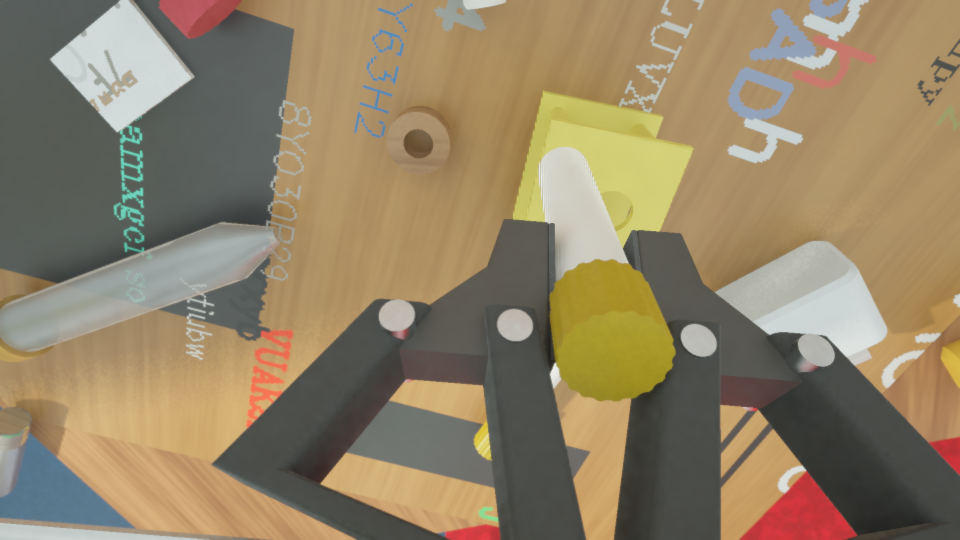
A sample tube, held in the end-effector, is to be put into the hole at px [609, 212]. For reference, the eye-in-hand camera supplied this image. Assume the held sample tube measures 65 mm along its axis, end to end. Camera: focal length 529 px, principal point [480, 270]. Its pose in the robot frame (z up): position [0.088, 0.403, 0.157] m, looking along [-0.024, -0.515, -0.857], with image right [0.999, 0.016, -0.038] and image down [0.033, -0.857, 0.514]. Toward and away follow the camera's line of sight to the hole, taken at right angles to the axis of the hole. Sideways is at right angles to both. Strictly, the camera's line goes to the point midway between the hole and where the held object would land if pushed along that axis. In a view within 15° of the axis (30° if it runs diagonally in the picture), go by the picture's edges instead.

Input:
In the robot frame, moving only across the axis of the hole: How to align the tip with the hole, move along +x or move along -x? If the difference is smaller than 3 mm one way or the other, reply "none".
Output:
+x
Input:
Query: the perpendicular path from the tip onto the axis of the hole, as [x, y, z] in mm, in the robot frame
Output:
[14.8, -15.5, 0.0]
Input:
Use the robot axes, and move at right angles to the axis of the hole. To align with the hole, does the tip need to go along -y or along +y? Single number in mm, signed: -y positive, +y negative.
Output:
+15.5
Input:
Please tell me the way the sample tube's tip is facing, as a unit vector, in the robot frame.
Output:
[0.00, 0.00, -1.00]
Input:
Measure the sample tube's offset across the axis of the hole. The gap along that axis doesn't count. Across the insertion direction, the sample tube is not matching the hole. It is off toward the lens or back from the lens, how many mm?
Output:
Toward the lens, 20.2 mm.
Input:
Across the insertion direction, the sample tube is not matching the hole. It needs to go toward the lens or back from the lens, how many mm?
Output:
Back from the lens, 20.2 mm.
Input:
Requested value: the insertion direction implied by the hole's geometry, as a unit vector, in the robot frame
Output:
[0.00, 0.00, -1.00]
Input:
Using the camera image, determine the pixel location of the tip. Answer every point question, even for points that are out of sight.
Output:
[562, 169]
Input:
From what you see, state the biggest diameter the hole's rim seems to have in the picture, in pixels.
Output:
47
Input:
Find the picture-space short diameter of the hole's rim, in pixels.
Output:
41
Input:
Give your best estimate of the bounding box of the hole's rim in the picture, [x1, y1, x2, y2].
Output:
[586, 190, 633, 232]
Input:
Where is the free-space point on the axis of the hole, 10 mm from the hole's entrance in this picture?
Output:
[617, 229]
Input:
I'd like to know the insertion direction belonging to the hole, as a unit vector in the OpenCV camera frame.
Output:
[0.04, -0.51, 0.86]
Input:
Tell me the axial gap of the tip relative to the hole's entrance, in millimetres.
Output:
12.1
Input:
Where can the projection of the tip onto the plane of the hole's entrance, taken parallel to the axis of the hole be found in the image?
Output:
[557, 152]
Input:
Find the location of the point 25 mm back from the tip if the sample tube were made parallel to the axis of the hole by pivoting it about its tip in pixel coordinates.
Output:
[575, 217]
